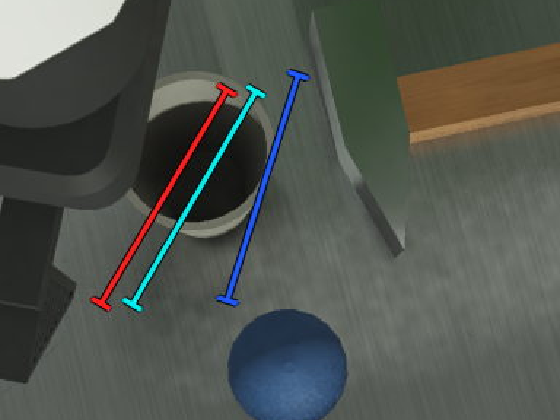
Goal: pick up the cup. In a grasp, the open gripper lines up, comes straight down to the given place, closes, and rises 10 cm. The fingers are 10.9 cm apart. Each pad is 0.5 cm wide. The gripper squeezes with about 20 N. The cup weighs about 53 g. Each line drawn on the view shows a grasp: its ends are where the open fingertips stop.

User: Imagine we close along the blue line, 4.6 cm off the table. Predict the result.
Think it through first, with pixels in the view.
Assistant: Open fingertips: [227, 300] and [298, 75]
Way in: clear.
The fingers overlap it by 4.3 cm from their tips.
They meet a corner or a slope.
That's too steep for friction to hold.
Answer: It slips out as the fingers close.
